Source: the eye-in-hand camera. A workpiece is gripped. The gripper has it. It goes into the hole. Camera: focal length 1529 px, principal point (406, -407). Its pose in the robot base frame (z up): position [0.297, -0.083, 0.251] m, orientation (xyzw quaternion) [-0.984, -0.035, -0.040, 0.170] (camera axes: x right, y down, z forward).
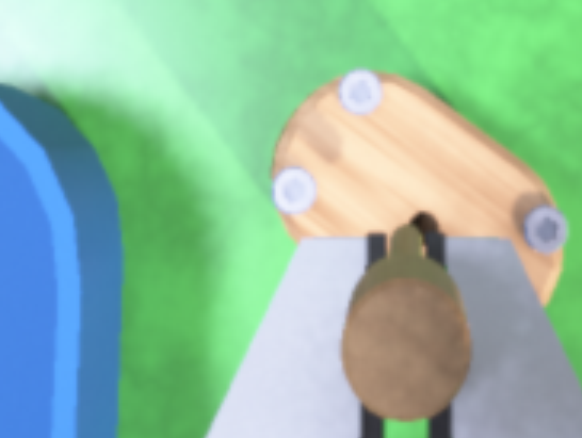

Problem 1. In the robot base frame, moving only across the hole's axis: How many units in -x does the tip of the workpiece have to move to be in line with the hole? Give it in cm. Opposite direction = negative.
-0.31

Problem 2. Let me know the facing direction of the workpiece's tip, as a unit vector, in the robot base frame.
[0.09, 0.06, -0.99]

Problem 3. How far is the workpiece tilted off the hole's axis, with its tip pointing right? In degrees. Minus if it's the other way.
+5

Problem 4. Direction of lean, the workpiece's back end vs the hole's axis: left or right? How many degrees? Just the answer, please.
Left, 5°

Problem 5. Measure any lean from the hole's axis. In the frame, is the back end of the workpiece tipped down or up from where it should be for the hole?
down

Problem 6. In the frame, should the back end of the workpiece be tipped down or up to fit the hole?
up

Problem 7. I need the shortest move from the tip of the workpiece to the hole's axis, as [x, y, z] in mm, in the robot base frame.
[3.1, 1.1, 0.0]

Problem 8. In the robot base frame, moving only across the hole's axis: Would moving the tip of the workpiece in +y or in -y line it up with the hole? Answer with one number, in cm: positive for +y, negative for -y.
+0.11

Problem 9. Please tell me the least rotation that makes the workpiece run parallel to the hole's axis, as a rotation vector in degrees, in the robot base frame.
[-4, 5, 0]

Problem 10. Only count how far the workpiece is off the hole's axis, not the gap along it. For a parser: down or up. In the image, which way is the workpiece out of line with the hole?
down
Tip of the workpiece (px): (406, 241)
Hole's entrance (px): (423, 228)
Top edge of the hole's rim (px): (423, 211)
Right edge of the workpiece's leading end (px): (422, 241)
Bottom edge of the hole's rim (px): (423, 245)
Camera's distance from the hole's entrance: 21.8 cm
